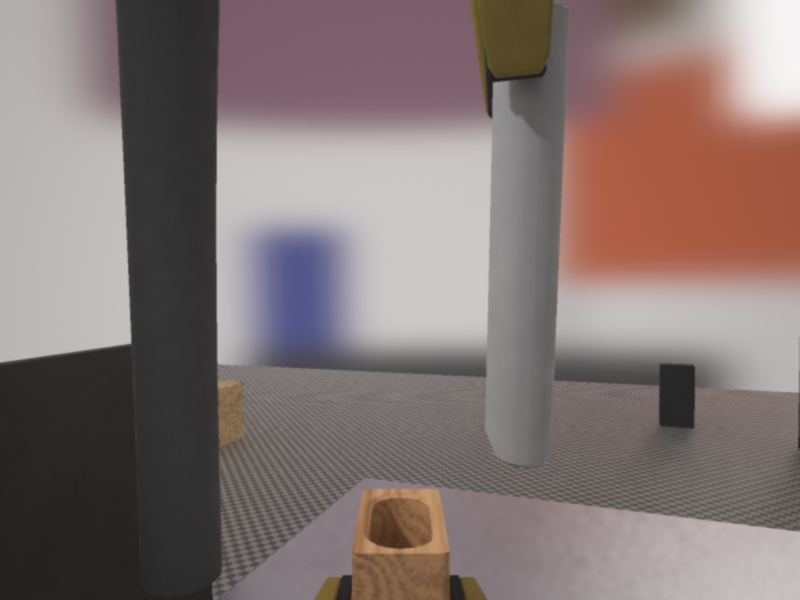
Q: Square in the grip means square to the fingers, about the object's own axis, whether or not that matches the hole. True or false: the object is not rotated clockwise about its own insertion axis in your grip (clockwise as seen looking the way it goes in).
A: True
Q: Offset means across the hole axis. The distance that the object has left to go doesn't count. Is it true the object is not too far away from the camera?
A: No
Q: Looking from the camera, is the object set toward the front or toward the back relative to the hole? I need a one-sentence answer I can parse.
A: It is set toward the back.
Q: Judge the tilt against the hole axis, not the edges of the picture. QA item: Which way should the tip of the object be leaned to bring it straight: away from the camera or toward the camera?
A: The tip should be leaned 6° toward the camera.
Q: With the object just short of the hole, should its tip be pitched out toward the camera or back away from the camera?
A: Out toward the camera
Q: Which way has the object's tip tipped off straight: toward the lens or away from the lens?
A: Away from the lens, by 6°.
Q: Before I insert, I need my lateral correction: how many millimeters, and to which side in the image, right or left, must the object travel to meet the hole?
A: 18.0 mm, left
